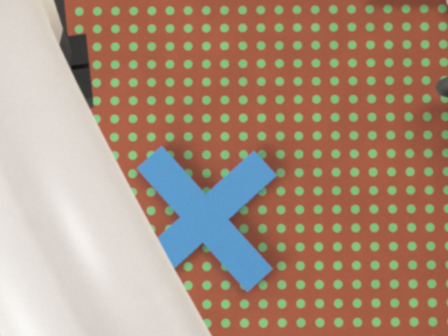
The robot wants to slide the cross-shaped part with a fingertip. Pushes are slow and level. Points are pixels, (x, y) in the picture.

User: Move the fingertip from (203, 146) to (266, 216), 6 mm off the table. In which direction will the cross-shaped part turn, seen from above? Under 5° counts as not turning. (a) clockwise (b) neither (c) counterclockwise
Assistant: a
